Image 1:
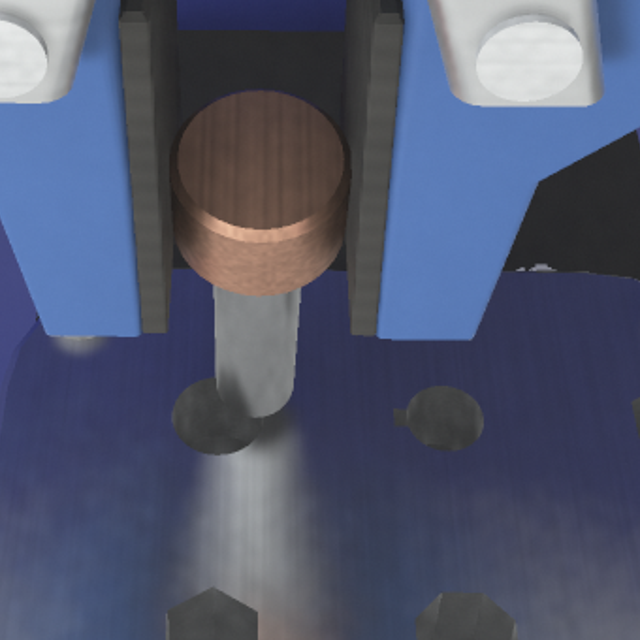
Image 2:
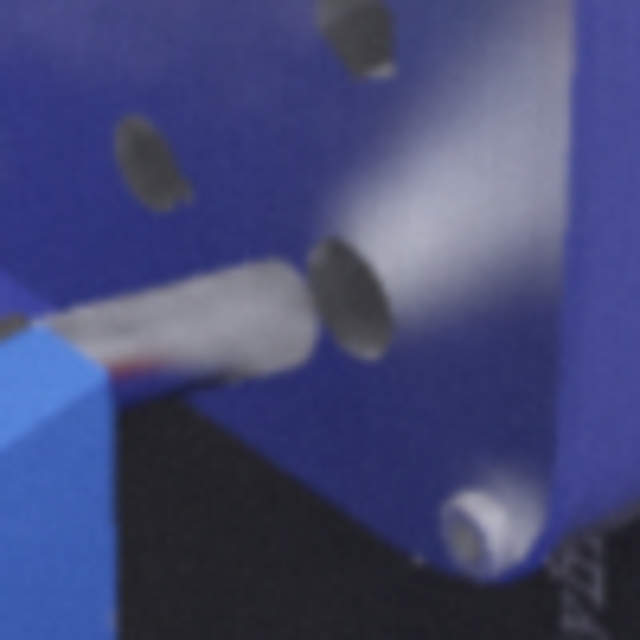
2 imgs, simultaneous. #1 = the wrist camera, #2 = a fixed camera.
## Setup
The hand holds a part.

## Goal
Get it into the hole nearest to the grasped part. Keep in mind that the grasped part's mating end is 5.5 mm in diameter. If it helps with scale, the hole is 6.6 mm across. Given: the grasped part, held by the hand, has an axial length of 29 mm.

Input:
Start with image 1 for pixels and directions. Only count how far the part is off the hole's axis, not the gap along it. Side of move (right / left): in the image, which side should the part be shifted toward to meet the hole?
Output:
Left

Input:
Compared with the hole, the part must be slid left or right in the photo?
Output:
Left

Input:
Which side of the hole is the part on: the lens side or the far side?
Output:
the far side

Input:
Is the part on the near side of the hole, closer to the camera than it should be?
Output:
No

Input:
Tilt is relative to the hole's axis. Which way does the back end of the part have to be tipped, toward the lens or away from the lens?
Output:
Away from the lens

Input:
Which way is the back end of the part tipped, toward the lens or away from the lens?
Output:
Toward the lens

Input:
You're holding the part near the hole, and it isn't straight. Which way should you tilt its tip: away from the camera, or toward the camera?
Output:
toward
